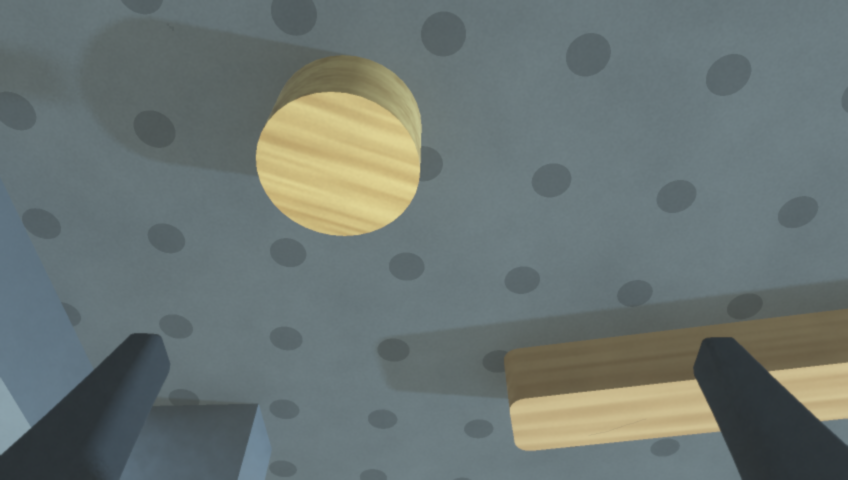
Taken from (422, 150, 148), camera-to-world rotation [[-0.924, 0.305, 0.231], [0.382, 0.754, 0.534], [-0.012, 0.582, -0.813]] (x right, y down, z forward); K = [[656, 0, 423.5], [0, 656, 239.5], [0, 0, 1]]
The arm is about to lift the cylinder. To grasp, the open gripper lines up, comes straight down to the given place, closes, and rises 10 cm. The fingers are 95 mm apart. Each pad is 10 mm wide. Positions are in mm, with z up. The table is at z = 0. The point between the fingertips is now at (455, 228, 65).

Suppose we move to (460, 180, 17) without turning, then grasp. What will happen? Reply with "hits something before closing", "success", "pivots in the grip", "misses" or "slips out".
misses

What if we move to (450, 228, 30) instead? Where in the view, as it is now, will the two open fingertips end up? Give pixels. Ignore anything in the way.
(234, 233) and (666, 235)

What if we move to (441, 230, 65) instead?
(234, 334) and (778, 337)
